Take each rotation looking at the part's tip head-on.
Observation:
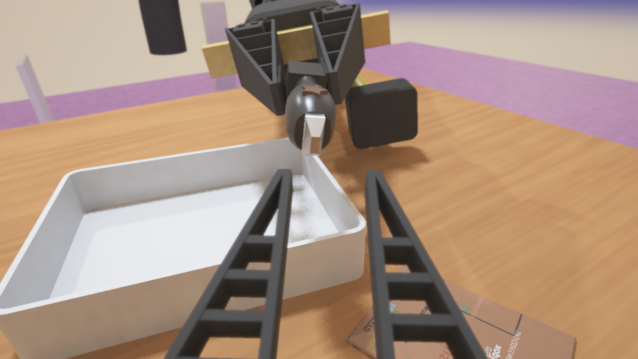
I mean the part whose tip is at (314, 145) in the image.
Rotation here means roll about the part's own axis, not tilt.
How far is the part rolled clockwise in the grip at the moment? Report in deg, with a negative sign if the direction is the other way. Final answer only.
16
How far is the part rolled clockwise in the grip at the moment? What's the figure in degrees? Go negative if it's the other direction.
16
